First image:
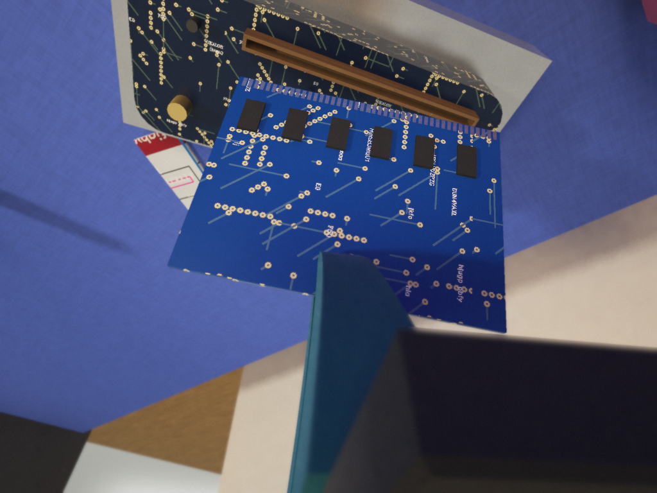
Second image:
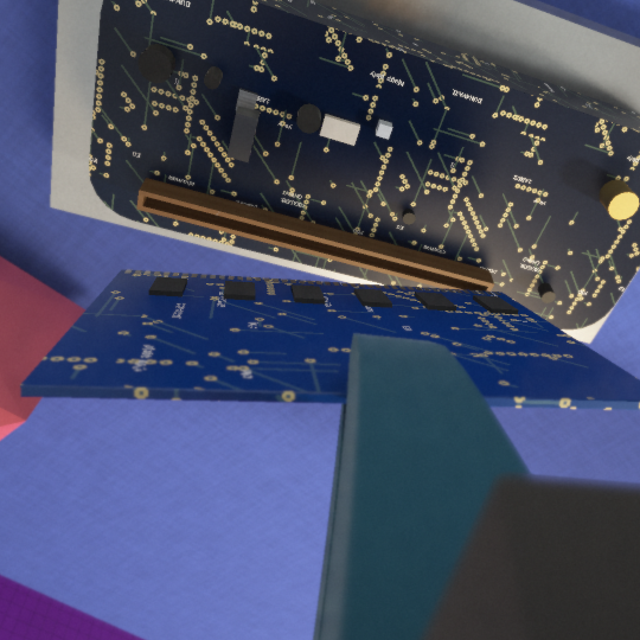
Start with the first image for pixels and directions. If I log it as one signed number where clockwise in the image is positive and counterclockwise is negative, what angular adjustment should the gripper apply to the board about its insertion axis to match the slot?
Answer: 10°
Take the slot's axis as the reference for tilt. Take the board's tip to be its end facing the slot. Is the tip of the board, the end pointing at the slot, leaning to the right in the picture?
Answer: Yes
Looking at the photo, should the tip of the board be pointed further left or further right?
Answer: It should be pointed further left.
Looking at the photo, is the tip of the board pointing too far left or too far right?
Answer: It's pointing too far right.
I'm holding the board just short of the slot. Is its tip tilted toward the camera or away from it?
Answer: Toward the camera.
